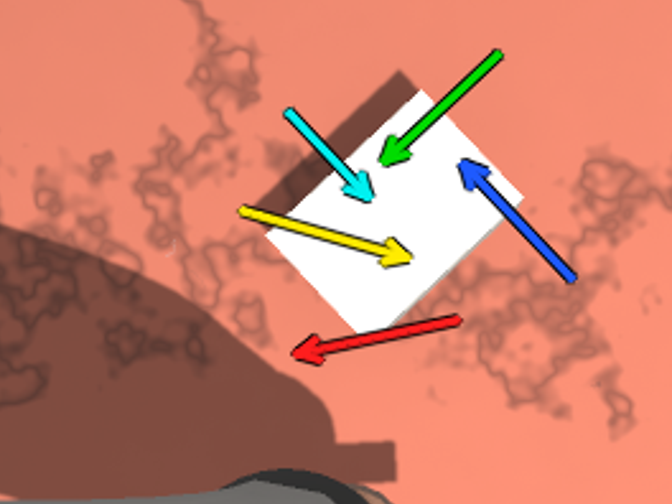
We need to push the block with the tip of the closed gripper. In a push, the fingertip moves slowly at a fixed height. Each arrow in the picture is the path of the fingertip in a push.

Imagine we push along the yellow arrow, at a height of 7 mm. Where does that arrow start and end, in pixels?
From (243, 211) to (406, 257)

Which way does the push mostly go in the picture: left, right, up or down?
right

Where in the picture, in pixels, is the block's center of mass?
(396, 220)

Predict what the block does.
It slides, and turns counterclockwise by about 50° (seen from above).
